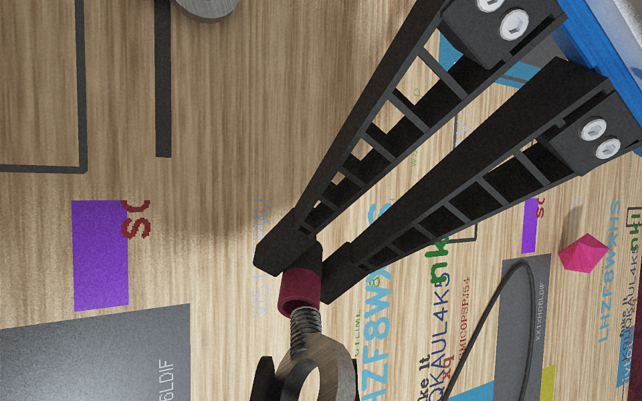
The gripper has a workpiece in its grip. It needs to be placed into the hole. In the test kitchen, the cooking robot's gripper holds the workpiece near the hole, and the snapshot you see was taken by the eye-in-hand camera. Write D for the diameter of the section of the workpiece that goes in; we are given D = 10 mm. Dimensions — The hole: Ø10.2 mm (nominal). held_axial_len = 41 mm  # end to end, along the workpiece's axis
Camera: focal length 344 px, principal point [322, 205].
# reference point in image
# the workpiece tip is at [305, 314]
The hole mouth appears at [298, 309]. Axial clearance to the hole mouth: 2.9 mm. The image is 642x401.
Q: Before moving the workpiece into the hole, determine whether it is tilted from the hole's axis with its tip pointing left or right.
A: Left
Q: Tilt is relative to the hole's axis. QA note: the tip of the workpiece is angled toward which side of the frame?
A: Left
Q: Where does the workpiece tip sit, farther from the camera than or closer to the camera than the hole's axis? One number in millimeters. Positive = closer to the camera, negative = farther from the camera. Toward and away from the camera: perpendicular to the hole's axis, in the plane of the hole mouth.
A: 1.8
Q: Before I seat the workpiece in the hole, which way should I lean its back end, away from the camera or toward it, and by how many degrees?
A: Away from the camera, by 6 degrees.
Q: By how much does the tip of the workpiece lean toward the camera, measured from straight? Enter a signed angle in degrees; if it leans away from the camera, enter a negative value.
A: -6°
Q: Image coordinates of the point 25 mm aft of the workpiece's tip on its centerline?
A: [308, 394]
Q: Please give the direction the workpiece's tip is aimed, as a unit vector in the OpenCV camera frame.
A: [-0.06, -0.58, 0.82]
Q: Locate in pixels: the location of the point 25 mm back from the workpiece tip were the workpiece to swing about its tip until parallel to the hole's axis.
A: [298, 398]
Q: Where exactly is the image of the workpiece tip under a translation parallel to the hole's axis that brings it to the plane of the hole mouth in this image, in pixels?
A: [306, 307]
